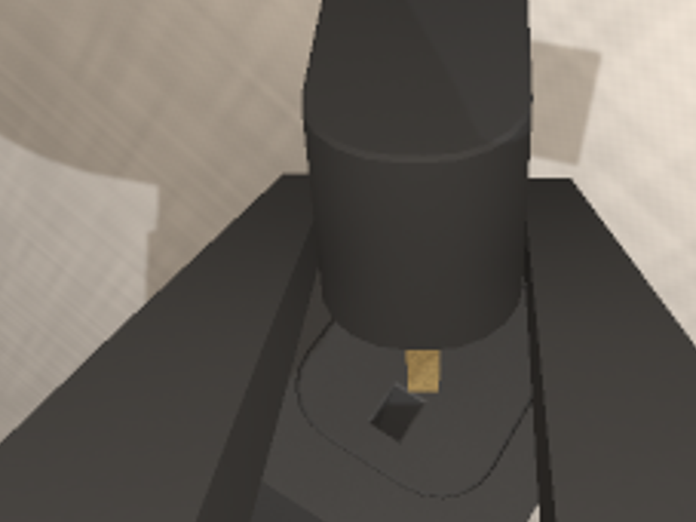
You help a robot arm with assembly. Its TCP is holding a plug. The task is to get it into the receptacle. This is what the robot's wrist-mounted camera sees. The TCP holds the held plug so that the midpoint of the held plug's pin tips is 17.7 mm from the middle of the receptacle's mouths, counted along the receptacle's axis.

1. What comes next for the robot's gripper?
Swing the plug's tail end 16° to the right and 8° toward the viewer, pivoting on its tip. Turn it 26° clockwise, as seen from its tail end. Move the plug 3.2 mm to the right and 4.2 mm away from the viewer. Then slide it straight in.
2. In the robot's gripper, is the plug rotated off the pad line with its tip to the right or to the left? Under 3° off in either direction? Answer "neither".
neither
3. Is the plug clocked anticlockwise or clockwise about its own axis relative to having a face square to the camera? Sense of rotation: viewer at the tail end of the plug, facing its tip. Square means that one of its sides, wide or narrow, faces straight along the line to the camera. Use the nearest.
Clockwise
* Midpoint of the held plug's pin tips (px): (428, 314)
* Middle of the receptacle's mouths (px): (433, 357)
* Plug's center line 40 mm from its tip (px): (422, 82)
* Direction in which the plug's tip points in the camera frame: [0.00, 0.76, 0.65]
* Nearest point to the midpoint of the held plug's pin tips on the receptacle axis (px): (458, 301)
